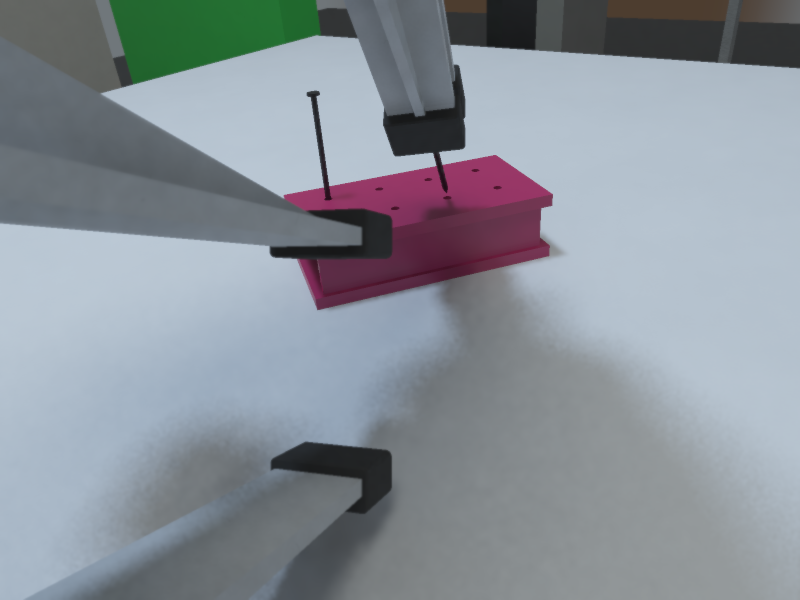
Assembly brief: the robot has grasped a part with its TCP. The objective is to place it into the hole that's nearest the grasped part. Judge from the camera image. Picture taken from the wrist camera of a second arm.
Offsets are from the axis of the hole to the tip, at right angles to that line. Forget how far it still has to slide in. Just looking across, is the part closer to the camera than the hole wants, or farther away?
closer
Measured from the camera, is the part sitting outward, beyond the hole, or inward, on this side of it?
Inward
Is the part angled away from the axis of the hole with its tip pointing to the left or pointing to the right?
right
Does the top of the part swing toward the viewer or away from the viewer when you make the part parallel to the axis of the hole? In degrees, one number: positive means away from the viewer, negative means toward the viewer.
31
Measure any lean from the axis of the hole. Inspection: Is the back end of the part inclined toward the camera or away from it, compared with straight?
The back end is inclined 31° toward the camera.
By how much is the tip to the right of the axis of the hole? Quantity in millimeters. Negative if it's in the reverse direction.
0
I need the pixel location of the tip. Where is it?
[446, 192]
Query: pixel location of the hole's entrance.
[447, 197]
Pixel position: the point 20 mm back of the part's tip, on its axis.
[437, 159]
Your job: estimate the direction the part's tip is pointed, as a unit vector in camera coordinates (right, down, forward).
[0.22, 0.45, 0.87]
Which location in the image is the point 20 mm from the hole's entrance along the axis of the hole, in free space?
[445, 147]
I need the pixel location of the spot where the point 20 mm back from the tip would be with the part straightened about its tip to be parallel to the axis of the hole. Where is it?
[444, 141]
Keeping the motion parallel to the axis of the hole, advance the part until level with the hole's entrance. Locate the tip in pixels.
[446, 199]
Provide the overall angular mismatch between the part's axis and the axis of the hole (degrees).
31 degrees
